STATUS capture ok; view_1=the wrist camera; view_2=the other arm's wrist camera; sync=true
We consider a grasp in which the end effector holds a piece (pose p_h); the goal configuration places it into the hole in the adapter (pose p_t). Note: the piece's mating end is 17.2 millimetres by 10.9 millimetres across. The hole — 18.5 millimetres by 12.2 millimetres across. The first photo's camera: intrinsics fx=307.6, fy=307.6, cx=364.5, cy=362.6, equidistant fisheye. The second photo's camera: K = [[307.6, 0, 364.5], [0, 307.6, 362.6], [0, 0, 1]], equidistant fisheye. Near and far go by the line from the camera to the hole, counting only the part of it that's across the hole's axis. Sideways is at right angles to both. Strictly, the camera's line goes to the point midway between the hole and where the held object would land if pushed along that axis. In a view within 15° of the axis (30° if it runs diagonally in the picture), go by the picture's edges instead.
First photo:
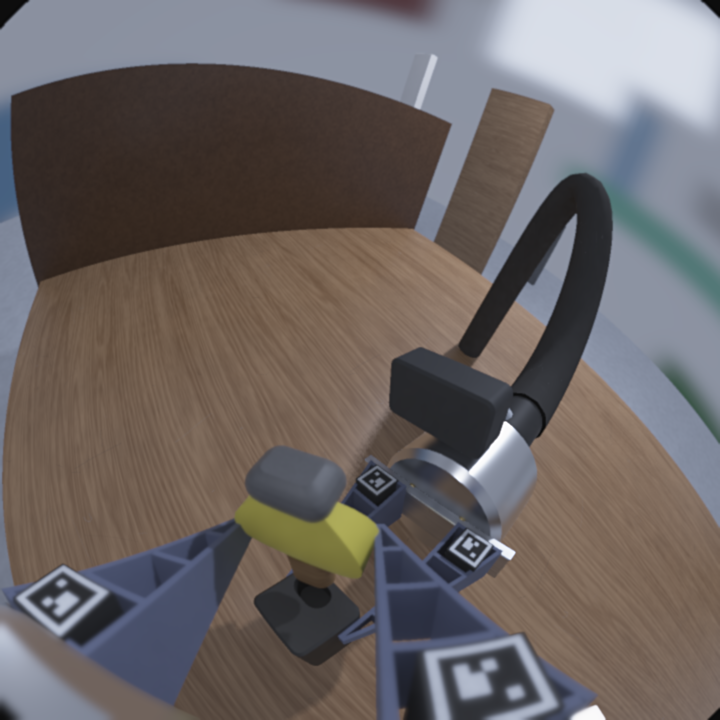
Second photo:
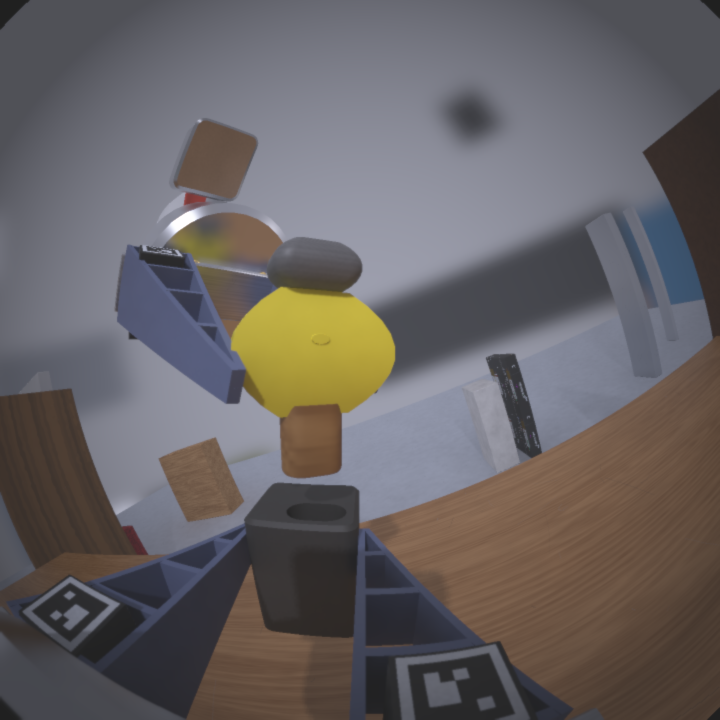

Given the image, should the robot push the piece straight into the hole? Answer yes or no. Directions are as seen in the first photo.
No. Swing the piece's rear end 3° to the left, pivoting on its tip. Twist it 27° clockwise, as seen from its rear end. Move the piece 3.4 mm to the left and 1.1 mm nearer to the camera. Then guide it straight in.
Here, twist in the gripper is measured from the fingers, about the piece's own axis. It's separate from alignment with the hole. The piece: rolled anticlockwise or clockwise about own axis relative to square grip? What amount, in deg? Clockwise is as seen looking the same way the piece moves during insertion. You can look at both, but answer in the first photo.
Clockwise, 19°
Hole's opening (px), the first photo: [312, 590]
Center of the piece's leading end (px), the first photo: [314, 573]
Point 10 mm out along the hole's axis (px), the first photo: [308, 582]
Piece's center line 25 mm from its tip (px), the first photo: [307, 542]
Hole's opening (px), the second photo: [316, 511]
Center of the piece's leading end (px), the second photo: [312, 469]
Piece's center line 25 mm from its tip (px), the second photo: [310, 381]
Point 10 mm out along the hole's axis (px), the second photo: [314, 482]
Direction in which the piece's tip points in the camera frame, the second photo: [-0.02, 1.00, 0.04]
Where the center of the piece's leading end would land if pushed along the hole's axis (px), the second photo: [314, 517]
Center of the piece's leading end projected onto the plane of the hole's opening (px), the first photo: [318, 585]
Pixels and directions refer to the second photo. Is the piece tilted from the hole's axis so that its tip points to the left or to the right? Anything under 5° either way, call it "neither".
neither
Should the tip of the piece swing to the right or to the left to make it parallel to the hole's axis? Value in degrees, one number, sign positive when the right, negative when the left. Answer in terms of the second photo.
0
